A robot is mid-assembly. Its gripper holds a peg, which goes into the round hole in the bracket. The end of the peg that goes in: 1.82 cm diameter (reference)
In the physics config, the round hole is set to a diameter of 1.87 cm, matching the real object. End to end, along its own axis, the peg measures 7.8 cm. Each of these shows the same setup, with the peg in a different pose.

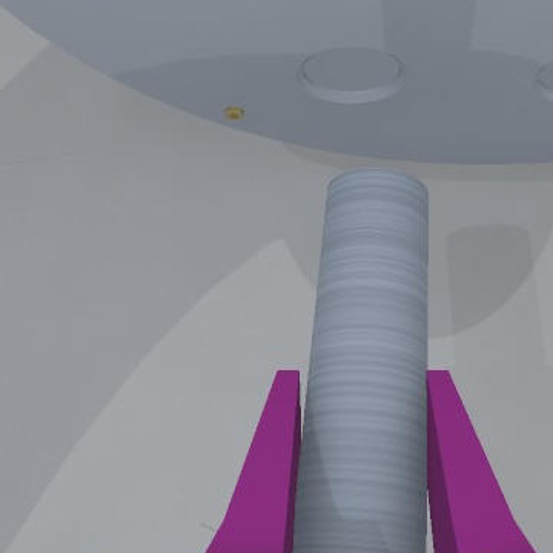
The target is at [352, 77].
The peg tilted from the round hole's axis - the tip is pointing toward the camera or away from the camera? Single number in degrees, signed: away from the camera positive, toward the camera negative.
10

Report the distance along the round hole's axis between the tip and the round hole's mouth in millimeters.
23 mm

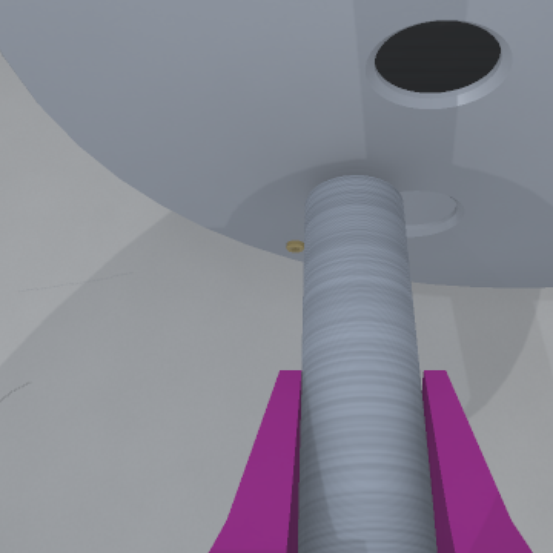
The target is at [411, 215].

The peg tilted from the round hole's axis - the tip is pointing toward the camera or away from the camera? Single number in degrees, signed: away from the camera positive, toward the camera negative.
10

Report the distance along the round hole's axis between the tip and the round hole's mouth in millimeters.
4 mm

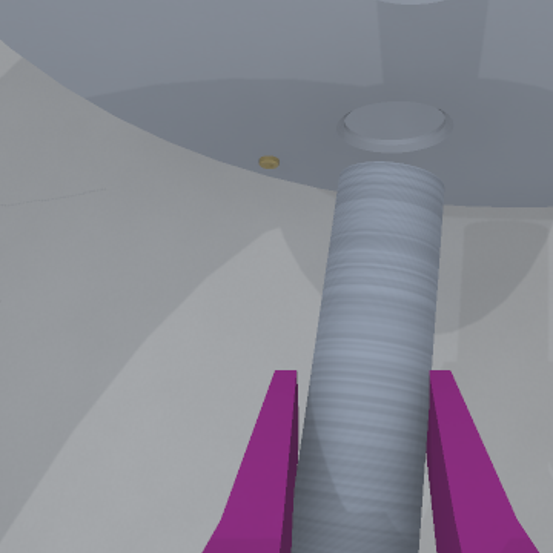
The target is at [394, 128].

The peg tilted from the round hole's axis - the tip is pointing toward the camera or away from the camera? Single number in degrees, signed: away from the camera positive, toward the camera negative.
1

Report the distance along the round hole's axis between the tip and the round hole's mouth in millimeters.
12 mm

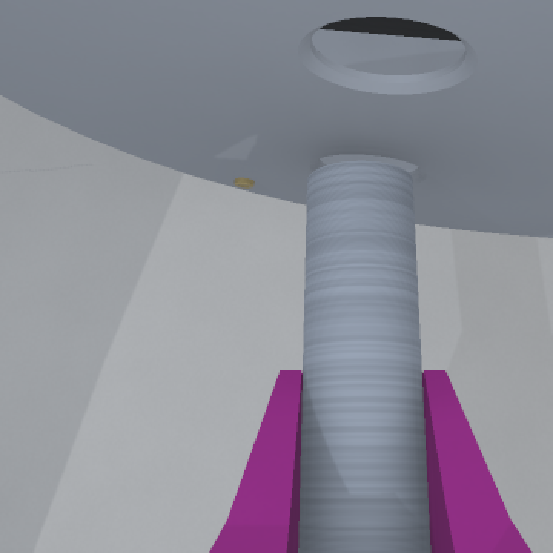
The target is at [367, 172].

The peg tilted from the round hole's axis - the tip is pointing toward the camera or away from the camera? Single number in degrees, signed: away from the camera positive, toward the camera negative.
7

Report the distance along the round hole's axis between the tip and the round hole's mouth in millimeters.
4 mm

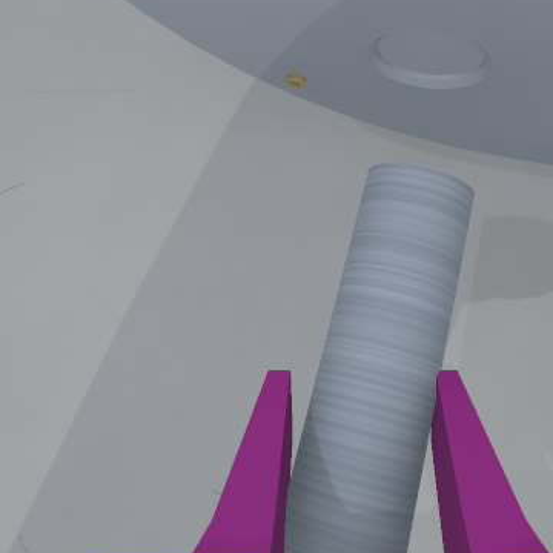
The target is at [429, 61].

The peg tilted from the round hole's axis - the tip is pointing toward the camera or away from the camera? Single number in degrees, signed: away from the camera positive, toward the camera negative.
2

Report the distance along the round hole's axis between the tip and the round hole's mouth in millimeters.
20 mm

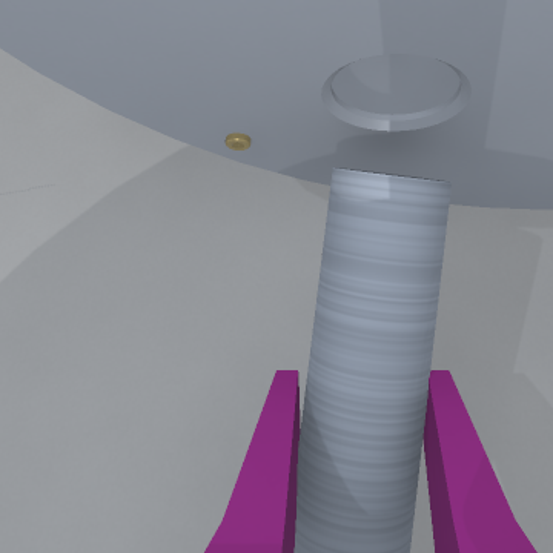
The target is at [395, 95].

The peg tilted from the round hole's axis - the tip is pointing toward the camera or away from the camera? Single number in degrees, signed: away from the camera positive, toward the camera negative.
-25

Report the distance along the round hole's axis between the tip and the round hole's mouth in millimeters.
7 mm
